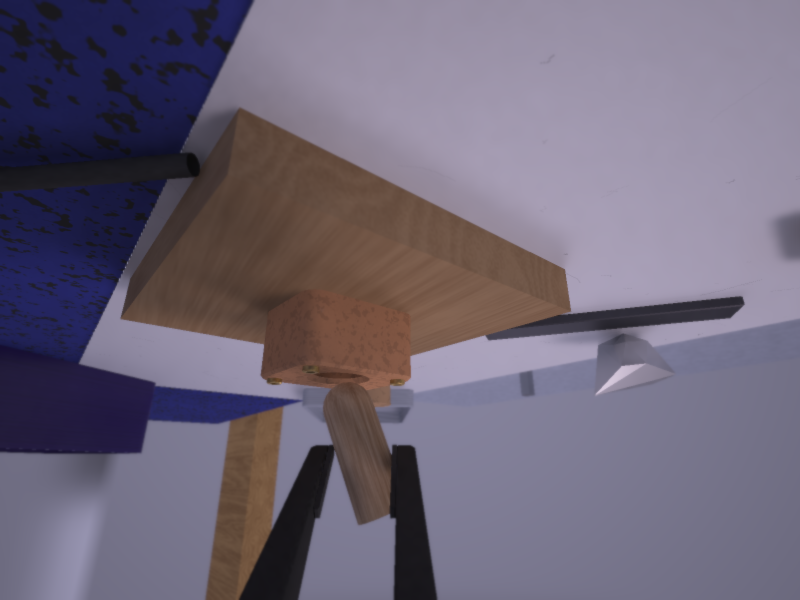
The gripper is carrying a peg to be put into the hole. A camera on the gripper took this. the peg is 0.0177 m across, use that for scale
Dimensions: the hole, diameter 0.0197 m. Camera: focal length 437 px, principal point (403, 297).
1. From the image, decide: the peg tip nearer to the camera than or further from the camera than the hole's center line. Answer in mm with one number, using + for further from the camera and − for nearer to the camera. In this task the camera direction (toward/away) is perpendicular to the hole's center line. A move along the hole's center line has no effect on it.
-6
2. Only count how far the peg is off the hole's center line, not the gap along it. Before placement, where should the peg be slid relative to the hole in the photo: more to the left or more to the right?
It should be slid more to the left.
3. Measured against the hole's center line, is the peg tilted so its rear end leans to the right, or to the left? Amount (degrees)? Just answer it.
Right, 21°
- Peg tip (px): (340, 384)
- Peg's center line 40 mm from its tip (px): (377, 496)
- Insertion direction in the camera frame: [0.00, -0.93, 0.36]
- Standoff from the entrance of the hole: 3 mm
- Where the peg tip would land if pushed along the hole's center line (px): (340, 376)
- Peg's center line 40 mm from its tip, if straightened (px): (334, 505)
